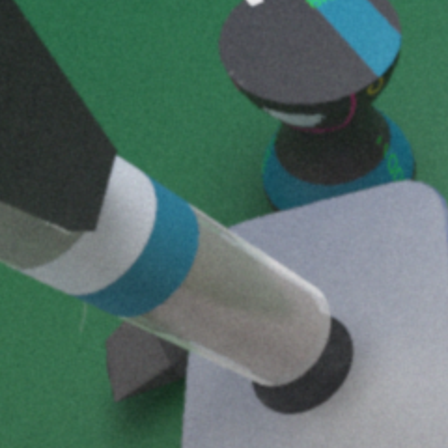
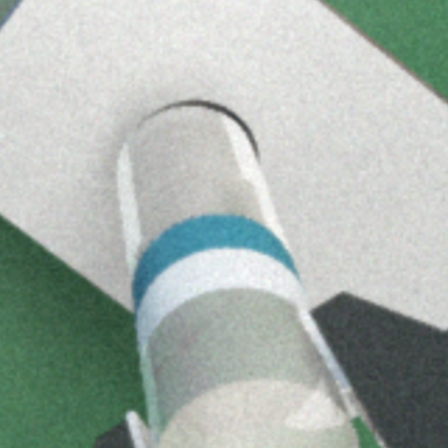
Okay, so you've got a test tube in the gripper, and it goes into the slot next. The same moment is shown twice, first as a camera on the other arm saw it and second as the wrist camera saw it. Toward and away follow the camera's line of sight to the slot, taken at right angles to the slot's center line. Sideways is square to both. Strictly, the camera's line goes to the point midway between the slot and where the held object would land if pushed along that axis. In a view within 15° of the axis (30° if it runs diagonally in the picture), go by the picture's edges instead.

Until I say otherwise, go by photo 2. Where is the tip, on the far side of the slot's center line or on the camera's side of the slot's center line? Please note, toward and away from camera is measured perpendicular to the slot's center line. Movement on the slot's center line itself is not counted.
camera's side

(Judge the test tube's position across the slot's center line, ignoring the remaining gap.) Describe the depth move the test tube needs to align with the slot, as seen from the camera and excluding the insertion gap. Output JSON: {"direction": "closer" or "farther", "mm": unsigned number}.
{"direction": "farther", "mm": 2}

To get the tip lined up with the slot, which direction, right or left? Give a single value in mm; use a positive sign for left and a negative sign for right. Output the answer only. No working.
-1

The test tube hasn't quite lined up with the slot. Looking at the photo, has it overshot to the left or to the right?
It has overshot to the left.

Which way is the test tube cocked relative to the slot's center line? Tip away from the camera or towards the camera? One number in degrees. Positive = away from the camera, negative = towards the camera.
-8.6

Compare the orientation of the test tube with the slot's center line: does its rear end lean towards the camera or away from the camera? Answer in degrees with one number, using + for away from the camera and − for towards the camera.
8.6

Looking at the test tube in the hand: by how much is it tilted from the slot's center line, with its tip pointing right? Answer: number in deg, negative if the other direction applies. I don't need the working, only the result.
3.6

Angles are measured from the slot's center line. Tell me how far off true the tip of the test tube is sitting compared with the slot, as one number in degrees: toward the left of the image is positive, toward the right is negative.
-3.6°
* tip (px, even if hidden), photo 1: (285, 333)
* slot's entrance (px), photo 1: (301, 362)
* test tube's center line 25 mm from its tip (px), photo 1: (206, 289)
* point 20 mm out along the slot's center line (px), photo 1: (255, 318)
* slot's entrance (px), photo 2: (190, 166)
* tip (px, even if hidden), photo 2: (184, 167)
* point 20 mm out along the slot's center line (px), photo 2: (203, 197)
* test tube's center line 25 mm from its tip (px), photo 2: (200, 233)
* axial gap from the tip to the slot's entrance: 8 mm
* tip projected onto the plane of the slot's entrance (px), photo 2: (179, 155)
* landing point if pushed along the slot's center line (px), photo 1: (303, 350)
